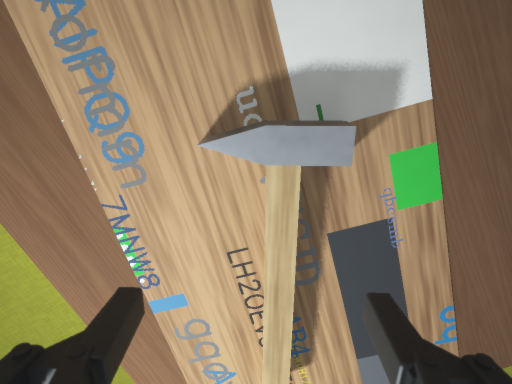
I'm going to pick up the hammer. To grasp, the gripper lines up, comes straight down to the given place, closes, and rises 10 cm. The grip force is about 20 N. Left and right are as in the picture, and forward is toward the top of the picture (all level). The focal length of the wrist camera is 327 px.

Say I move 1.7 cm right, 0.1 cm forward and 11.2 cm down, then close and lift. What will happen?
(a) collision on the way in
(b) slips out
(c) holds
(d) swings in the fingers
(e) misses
c

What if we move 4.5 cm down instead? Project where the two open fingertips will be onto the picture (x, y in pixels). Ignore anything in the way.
(174, 241) and (336, 245)

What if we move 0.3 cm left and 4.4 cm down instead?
(167, 242) and (330, 245)
